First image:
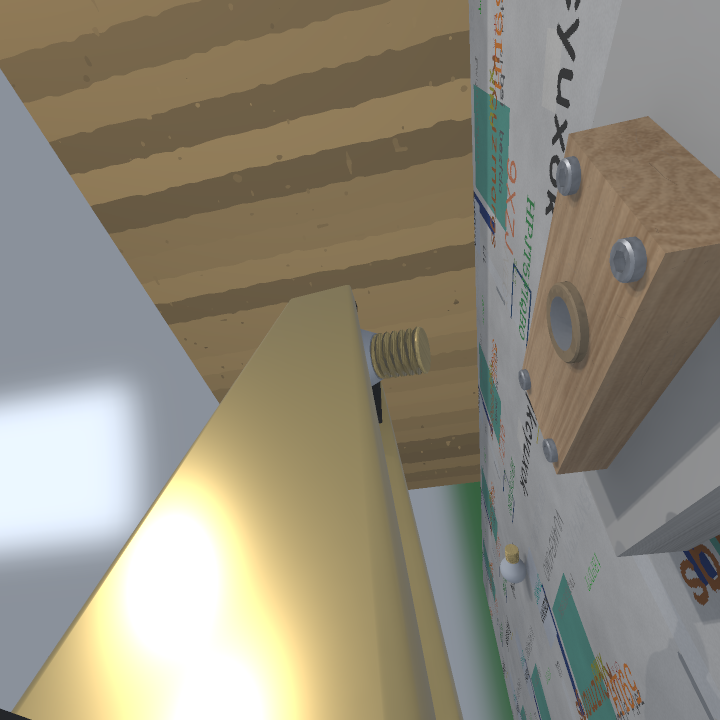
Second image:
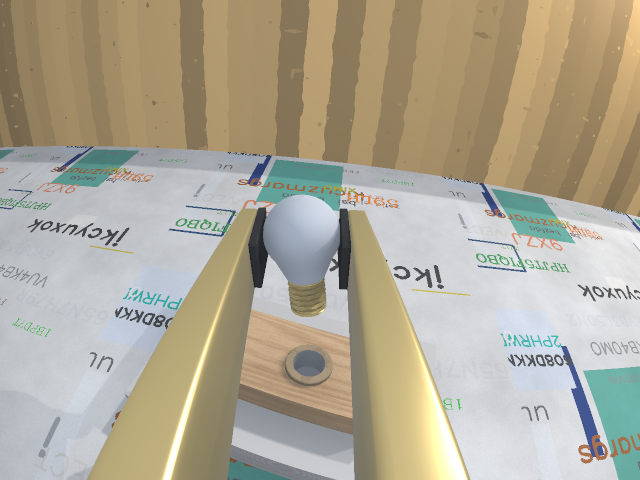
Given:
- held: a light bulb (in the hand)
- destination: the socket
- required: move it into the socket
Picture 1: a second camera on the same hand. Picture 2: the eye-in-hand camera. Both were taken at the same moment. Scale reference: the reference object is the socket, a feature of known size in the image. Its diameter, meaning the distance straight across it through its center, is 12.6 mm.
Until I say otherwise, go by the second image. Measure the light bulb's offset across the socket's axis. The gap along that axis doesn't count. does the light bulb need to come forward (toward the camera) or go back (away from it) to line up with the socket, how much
forward, 1 mm
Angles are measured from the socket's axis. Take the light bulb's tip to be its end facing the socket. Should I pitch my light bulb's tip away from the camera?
Yes.
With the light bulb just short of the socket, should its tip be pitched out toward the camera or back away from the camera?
Back away from the camera
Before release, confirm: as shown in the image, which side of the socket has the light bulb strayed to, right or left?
Left
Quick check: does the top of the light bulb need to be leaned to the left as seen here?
No.
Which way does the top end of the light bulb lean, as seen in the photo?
Left
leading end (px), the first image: (424, 349)
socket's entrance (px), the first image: (560, 323)
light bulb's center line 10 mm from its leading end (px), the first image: (386, 355)
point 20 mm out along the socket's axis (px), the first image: (471, 338)
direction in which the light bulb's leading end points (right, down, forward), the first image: [0.91, -0.13, -0.39]
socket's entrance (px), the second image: (309, 363)
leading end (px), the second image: (308, 307)
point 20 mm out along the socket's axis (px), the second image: (312, 331)
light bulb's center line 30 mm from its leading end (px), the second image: (300, 220)
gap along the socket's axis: 31 mm
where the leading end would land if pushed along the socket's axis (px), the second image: (304, 360)
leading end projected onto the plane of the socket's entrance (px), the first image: (558, 328)
